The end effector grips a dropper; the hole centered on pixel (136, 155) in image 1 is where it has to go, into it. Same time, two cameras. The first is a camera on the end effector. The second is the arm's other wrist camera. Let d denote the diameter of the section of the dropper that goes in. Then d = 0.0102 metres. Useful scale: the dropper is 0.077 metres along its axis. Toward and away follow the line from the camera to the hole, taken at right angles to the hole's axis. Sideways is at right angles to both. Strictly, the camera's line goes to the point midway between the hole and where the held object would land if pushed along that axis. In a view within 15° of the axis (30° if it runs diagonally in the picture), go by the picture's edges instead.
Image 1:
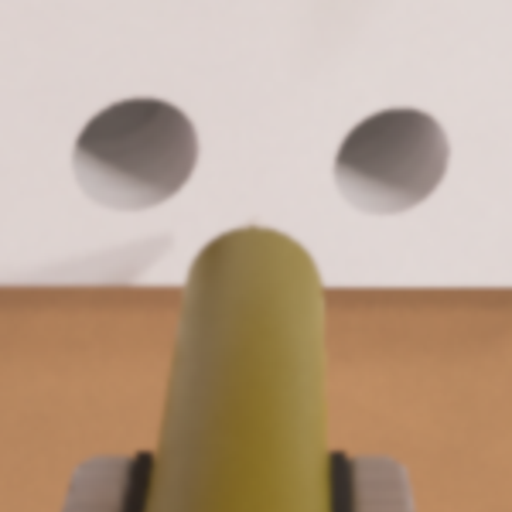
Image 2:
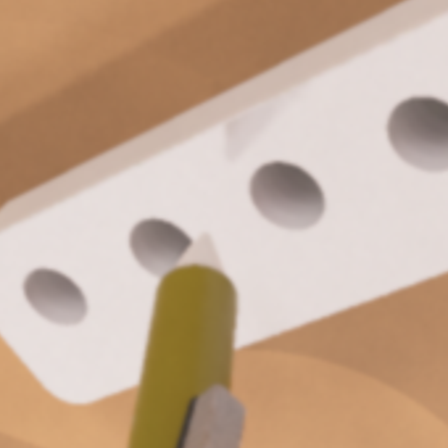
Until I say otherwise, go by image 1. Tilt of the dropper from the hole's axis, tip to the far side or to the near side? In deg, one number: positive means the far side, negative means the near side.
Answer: 16
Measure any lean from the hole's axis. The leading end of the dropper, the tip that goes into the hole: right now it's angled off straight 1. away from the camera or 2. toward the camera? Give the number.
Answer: 1
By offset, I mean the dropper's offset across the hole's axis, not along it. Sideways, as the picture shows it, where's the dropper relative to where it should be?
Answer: Too far right
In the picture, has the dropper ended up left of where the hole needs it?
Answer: No
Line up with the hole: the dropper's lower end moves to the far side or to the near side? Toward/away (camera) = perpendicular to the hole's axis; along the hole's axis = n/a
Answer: Near side
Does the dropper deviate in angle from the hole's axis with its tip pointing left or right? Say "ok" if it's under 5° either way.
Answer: Right
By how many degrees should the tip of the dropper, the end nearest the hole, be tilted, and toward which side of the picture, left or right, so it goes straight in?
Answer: 11° to the left
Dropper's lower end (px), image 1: [258, 225]
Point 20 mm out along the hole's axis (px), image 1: [178, 266]
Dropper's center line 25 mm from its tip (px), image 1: [250, 335]
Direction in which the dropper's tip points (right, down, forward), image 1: [0.00, -0.16, 0.99]
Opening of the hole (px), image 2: [286, 196]
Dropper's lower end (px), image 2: [205, 237]
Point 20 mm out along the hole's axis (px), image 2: [237, 270]
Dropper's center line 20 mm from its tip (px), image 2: [194, 314]
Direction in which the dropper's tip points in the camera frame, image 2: [-0.04, -0.56, 0.83]
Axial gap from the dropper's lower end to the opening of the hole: 8.9 mm
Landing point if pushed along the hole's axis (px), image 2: [227, 206]
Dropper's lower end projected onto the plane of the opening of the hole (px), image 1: [236, 179]
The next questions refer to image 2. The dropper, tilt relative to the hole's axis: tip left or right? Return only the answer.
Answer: Left
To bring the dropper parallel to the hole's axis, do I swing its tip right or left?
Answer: Right
